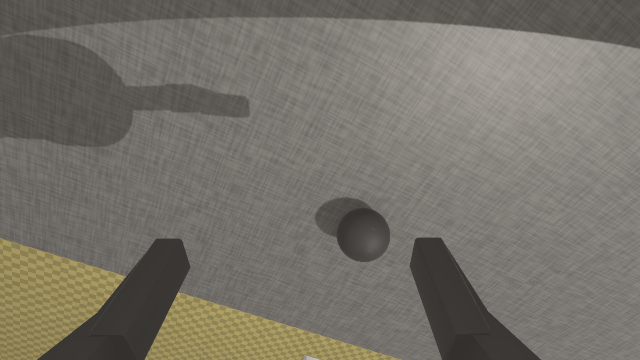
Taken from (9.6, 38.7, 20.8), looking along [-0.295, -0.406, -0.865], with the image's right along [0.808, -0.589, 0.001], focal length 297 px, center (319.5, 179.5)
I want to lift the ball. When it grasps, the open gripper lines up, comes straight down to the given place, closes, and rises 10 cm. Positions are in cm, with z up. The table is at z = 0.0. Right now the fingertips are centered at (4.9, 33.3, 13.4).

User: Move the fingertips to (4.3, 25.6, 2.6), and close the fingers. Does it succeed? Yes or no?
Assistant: No

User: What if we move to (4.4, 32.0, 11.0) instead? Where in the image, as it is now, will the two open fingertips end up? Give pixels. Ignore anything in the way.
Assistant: (226, 236) and (402, 236)

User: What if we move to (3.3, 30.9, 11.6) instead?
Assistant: (221, 273) and (393, 272)
